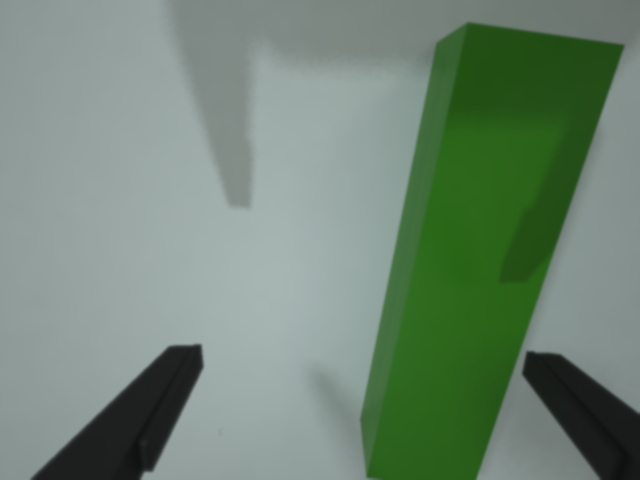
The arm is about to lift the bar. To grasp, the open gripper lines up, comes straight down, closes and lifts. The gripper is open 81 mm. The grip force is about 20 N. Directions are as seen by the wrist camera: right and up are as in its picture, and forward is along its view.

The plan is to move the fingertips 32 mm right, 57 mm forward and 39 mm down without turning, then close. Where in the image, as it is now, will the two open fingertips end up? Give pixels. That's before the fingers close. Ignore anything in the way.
[324, 408] and [526, 413]

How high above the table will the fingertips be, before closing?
12 mm

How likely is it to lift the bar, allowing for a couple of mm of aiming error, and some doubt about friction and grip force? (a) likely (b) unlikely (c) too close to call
a

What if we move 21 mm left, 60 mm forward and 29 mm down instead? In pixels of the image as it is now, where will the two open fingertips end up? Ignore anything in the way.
[196, 381] and [394, 386]
